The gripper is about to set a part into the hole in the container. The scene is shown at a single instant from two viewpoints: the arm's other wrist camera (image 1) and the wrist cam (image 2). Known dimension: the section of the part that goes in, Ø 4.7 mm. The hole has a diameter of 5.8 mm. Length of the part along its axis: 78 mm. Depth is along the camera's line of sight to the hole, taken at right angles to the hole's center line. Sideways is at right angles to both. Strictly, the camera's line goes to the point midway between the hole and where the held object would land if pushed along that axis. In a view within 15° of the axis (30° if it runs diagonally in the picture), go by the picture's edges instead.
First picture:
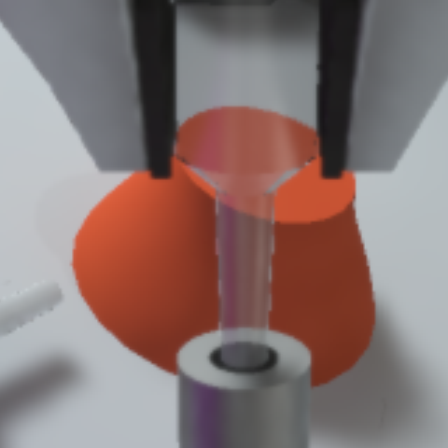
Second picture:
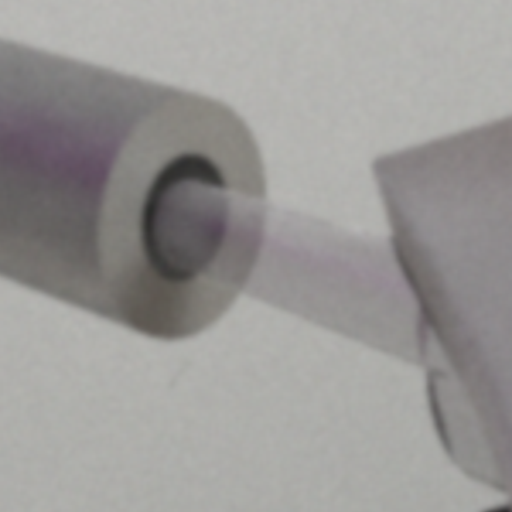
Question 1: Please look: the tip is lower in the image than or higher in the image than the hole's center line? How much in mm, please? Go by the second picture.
Lower, 0.3 mm
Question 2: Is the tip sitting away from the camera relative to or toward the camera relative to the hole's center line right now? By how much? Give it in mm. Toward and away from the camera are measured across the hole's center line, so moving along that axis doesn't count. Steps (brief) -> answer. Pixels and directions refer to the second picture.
The second picture: tip at (182, 222), hole at (185, 217)
The first picture: tip at (244, 357), hole at (244, 357)
Let g be the gap along the axis, d the offset away from the second picture's camera, and s the offset downward in the second picture
s ≈ 0.3 mm
In the second picture it looks -0.1 mm out along the axis: 0.75 g + 0.66 d = -0.1
In the first picture it looks 0.0 mm across the axis (right is positive): 0.71 d + 0.7 s = 0.0
Solving: g = 0.1 mm, d = -0.3 mm
Answer: Toward, 0.3 mm
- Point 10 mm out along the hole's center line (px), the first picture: (244, 244)
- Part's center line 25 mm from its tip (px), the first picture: (246, 61)
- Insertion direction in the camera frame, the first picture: [0.00, 0.93, 0.36]
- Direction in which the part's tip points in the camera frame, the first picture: [-0.01, 0.93, 0.36]
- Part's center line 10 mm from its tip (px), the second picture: (357, 283)
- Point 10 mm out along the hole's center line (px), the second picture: (359, 276)
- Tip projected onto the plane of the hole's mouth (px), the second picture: (180, 221)
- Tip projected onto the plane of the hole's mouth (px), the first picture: (244, 359)
